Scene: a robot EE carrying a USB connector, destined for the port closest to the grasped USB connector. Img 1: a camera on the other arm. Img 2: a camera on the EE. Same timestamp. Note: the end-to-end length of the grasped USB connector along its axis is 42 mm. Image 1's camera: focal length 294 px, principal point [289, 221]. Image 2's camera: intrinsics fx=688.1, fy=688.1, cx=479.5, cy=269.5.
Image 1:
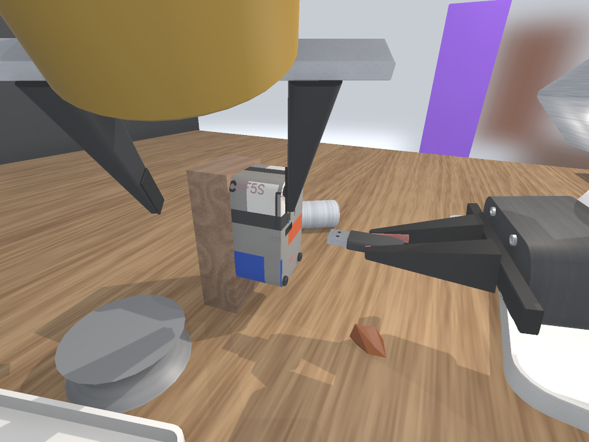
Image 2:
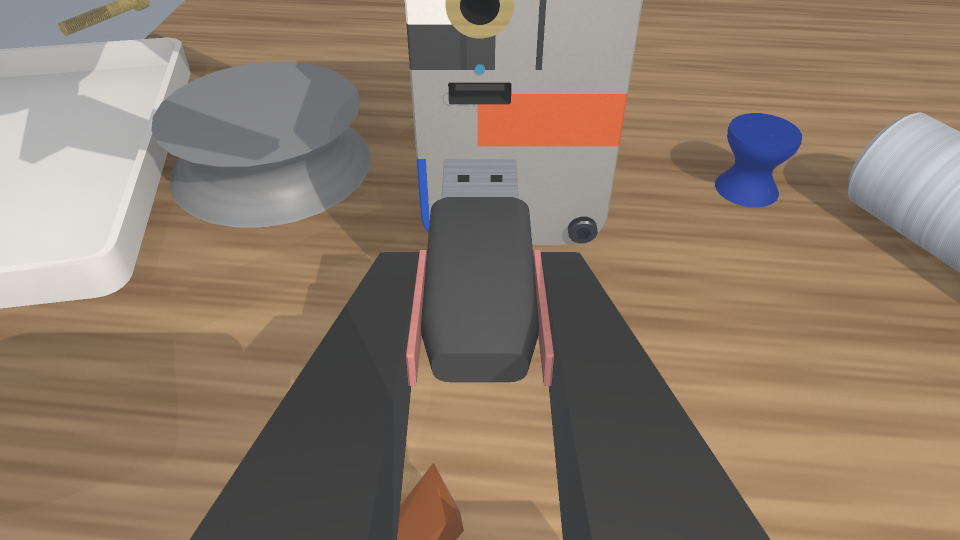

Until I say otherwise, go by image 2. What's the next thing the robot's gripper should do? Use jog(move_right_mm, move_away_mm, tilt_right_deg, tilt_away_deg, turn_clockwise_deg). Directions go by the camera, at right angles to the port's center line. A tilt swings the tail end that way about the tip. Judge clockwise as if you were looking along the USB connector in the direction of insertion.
jog(0.0, 0.0, 0, 0, 0)
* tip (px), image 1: [328, 235]
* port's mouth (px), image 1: [288, 228]
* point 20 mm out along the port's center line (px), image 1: [319, 234]
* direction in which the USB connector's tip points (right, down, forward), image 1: [-0.94, -0.16, 0.29]
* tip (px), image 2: [479, 169]
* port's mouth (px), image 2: [479, 93]
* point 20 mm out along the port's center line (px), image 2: [479, 150]
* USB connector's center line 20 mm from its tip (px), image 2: [479, 248]
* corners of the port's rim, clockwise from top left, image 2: [448, 82], [511, 82], [510, 104], [448, 104]
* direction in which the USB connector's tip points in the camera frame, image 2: [0.00, -0.69, 0.73]
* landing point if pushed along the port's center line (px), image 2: [479, 93]
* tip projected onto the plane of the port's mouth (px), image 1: [288, 228]
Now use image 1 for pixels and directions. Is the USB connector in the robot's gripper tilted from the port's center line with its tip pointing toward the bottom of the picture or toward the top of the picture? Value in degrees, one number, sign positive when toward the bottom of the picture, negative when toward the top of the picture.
0
